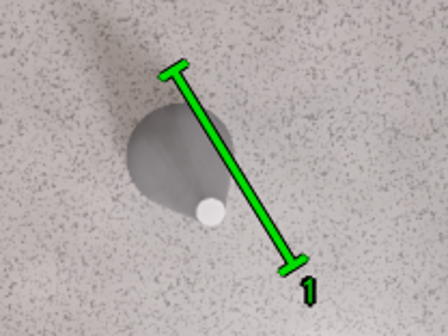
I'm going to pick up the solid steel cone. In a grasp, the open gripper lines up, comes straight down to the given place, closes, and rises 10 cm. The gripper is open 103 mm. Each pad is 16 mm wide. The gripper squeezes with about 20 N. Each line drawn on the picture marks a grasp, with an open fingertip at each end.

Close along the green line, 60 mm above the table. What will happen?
It slips out as the fingers close.
